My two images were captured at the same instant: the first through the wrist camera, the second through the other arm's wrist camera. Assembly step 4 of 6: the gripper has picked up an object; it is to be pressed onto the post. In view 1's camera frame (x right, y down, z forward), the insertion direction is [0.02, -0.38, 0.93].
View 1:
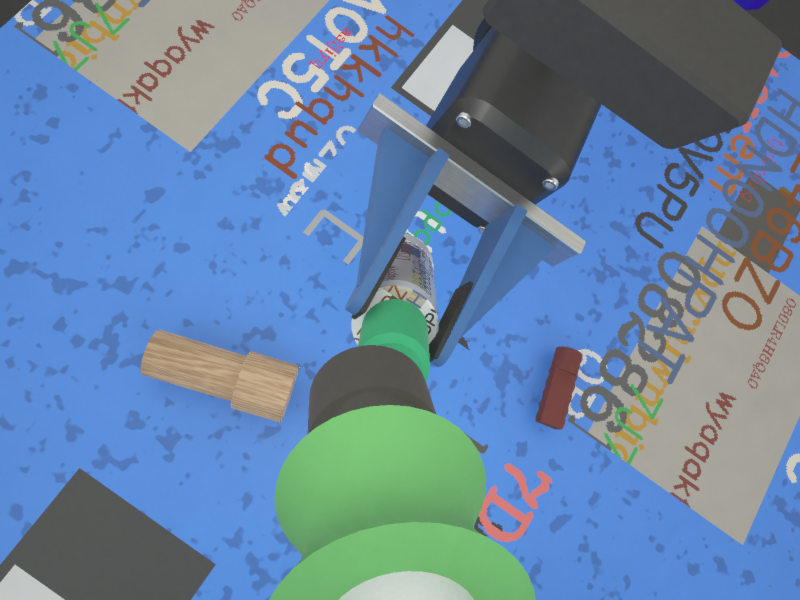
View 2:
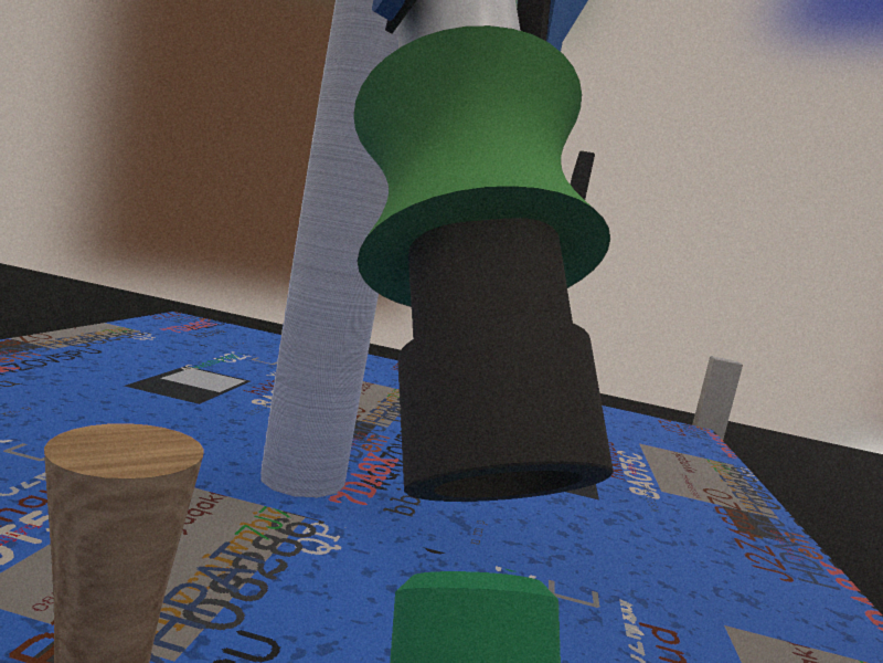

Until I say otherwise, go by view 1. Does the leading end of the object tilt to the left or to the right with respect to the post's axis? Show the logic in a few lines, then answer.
Leading end at [368, 397]
50 mm back along its center line: [390, 551]
If it were straight, that would be at [348, 553]
The difference has a component of 41.2 px to the right
At about 5.85 px/mm, that's 41.2 / 5.85 = 7.0 mm
Its rear end leans asin(7.0 / 50) = 8° that way, so its leading end points to the left
So: left
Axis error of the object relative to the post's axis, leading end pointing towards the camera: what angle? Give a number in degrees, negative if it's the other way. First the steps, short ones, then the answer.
If it were straight, the object would be seen about 32° from end-on
It's seen about 32° from end-on
Its rear end leans 32 - 32 = 0°
So: 0
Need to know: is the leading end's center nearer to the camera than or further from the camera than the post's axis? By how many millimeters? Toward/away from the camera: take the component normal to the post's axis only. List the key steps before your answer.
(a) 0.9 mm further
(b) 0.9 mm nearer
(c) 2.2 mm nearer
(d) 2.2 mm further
View 1: leading end at [368, 397], post at [391, 370]
View 2: leading end at [507, 485], post at [476, 580]
Let g be the gap along the axis, d the offset away from view 1's camera, and s the offset to the right in view 1
s ≈ -5.3 mm
In view 1 it looks 7.1 mm out along the axis: 0.49 g + 0.87 d + 0.03 s = 7.1
In view 2 it looks 12.7 mm out along the axis: 0.99 g - 0.09 d + 0.05 s = 12.7
Solving: g = 13.2 mm, d = 0.9 mm
So: a
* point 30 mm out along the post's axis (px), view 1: [387, 436]
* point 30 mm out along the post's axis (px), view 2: [481, 366]
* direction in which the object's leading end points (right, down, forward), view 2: [0.07, 0.92, -0.38]
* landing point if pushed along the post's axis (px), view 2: [507, 584]
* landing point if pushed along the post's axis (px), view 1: [372, 371]
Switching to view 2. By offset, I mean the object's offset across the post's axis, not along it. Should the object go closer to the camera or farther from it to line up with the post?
Closer
